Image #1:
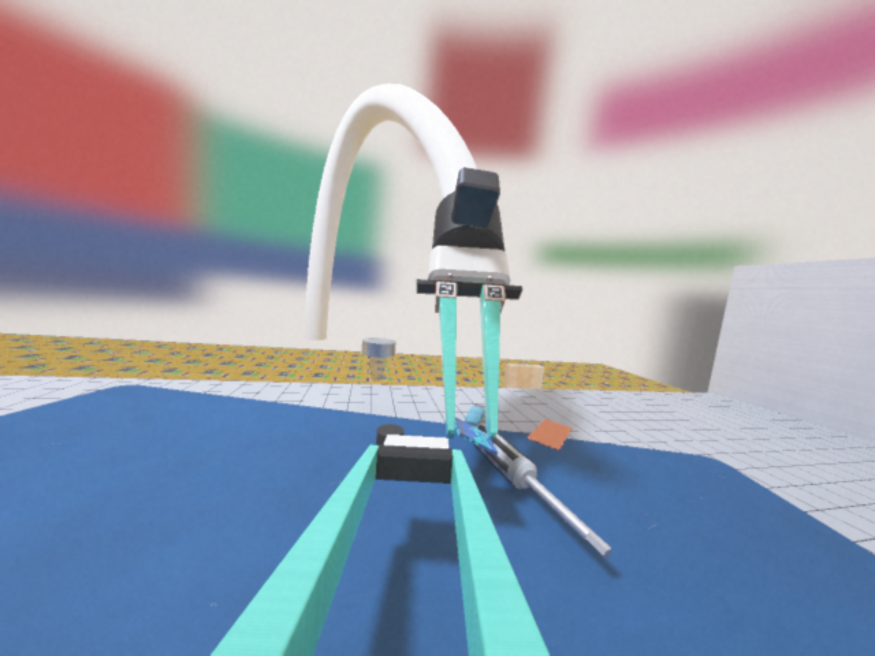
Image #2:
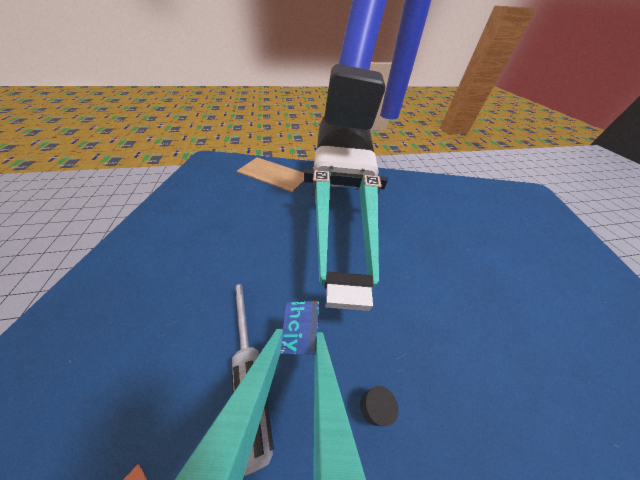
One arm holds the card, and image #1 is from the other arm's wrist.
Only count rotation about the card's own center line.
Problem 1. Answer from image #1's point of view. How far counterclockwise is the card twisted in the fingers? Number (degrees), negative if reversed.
-24
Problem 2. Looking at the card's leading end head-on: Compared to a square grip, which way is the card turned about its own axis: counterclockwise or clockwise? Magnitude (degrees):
clockwise, 24°
